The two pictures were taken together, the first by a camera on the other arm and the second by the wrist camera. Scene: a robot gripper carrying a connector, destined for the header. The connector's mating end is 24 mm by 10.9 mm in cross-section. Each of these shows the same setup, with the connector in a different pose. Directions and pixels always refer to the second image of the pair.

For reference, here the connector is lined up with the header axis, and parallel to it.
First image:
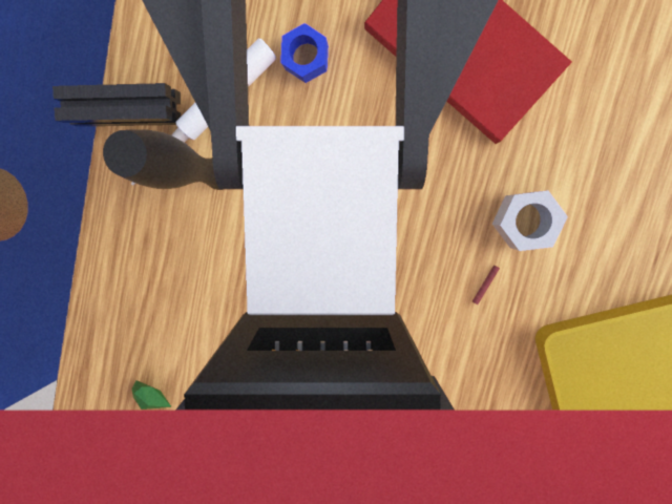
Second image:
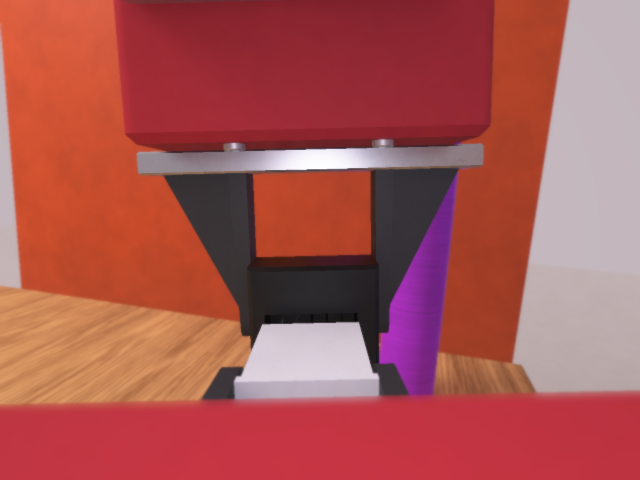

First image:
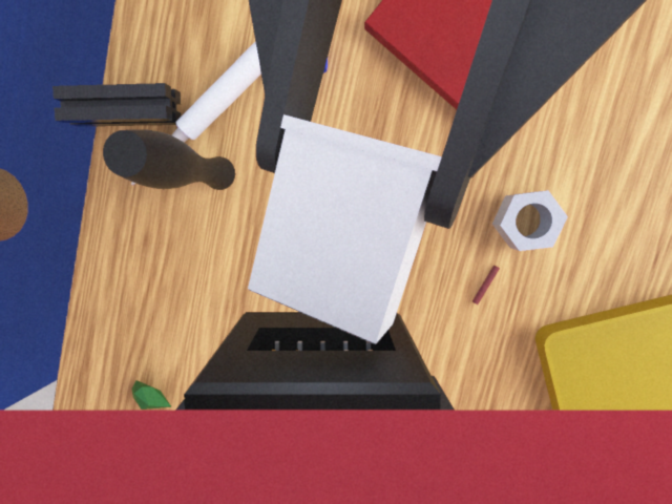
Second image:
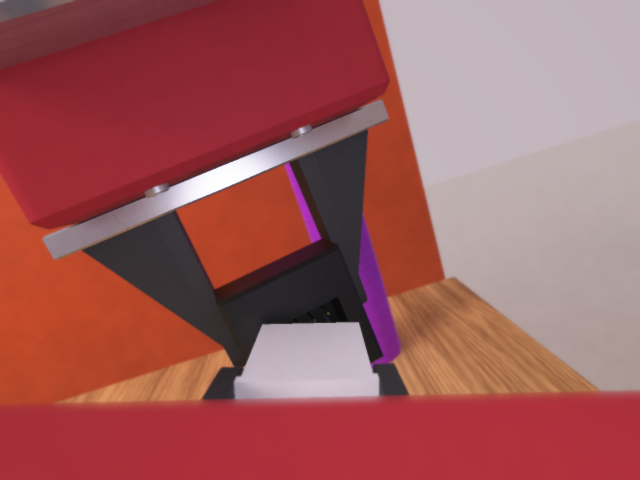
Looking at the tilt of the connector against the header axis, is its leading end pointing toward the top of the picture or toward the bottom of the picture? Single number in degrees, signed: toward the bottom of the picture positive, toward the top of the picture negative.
-1

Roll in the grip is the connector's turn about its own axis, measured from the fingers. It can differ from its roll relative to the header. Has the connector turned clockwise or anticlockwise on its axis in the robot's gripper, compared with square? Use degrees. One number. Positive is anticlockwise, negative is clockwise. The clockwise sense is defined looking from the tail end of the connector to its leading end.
0

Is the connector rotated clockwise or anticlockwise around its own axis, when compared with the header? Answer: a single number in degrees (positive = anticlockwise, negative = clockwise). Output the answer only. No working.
-22

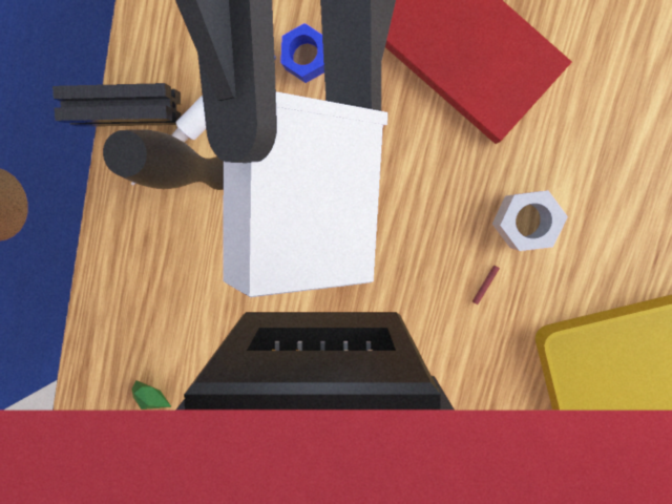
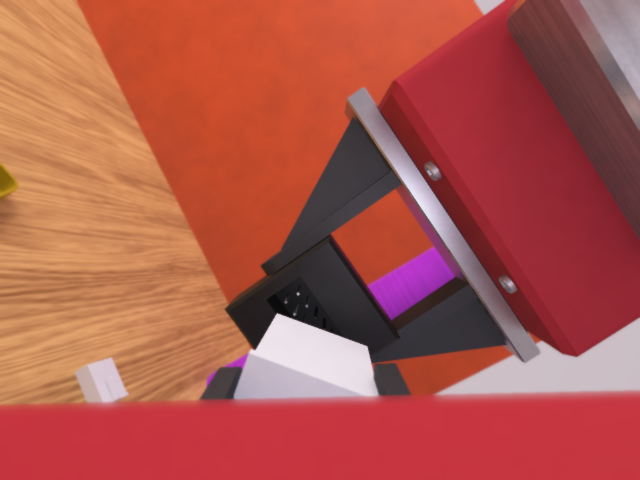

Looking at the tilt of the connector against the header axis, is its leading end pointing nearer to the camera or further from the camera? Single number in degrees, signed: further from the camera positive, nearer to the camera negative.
+2

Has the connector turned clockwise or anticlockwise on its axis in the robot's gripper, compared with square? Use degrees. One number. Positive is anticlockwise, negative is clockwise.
-21

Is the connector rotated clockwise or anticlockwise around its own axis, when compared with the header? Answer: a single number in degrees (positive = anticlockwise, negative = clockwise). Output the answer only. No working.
+35

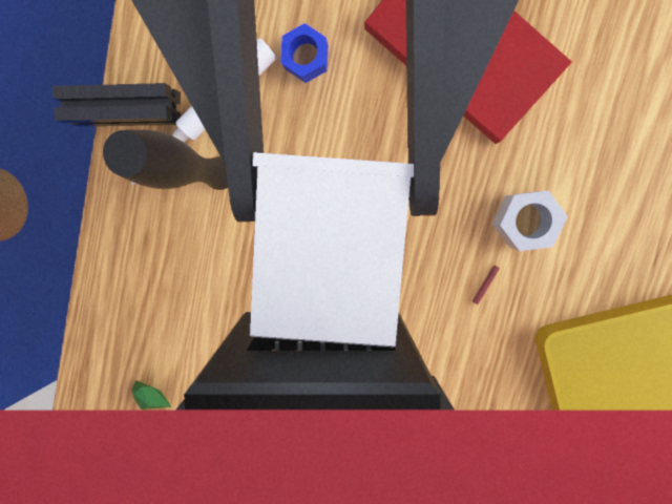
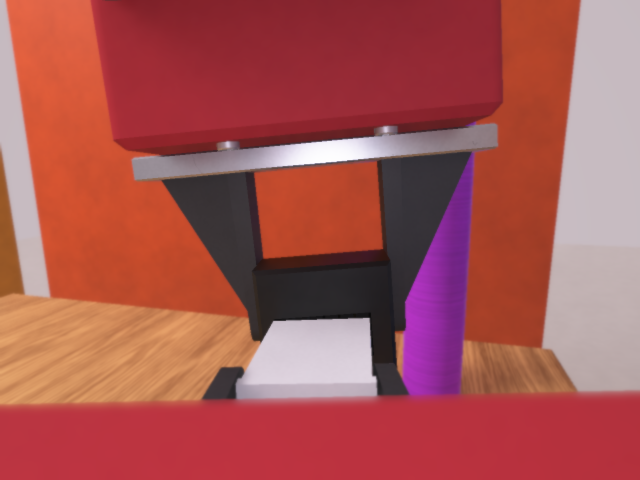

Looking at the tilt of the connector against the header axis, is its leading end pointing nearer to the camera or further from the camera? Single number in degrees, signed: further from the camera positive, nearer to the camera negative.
-2

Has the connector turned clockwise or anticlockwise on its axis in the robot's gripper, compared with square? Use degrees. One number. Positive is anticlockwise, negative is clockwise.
+3

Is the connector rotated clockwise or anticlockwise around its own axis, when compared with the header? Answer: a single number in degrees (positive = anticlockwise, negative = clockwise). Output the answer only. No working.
-1

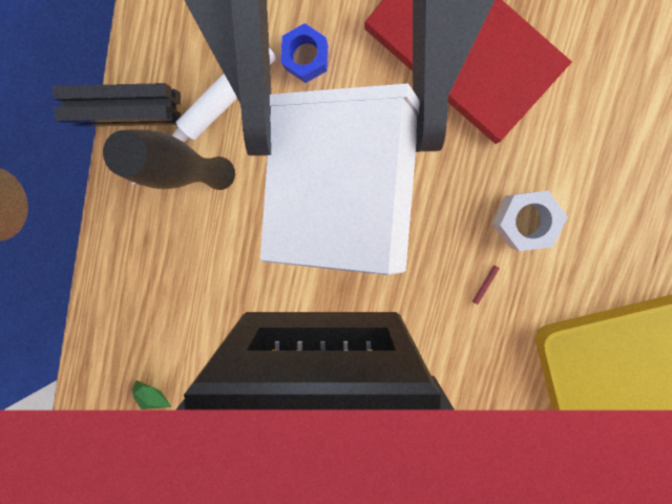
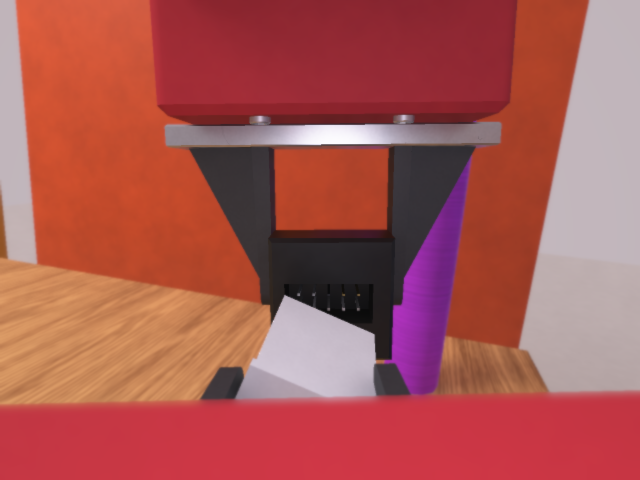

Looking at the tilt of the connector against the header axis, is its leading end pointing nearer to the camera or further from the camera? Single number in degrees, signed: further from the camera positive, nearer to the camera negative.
-7

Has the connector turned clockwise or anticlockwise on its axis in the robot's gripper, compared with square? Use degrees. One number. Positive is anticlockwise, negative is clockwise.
-25

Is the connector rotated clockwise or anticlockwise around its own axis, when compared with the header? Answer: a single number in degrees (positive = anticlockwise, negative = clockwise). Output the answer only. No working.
-24

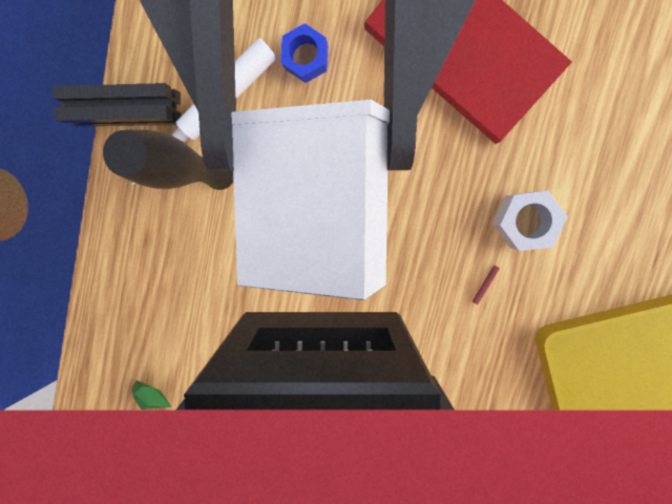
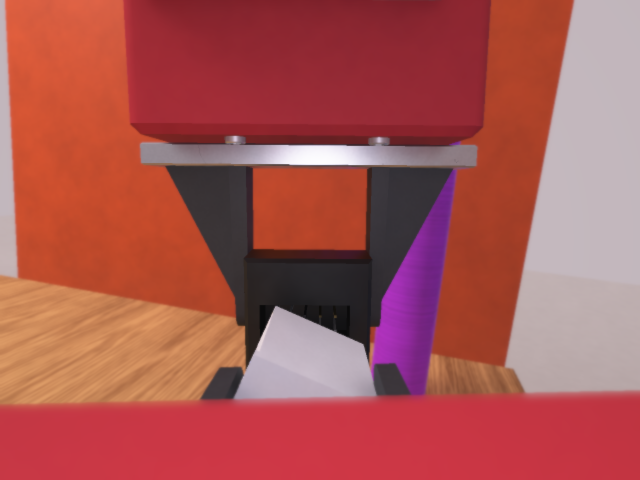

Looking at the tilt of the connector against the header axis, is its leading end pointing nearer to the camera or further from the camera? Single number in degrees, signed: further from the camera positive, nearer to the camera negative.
0

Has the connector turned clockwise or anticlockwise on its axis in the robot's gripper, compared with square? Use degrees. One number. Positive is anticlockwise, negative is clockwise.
-26

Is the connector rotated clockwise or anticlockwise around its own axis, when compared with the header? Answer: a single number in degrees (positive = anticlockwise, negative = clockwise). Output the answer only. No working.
-24
